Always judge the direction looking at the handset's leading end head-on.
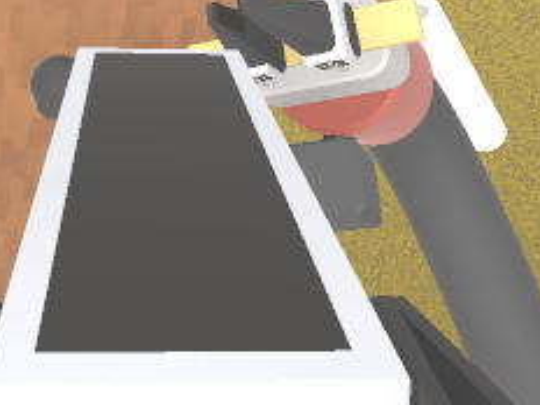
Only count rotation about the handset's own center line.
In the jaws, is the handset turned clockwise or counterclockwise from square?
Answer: counterclockwise
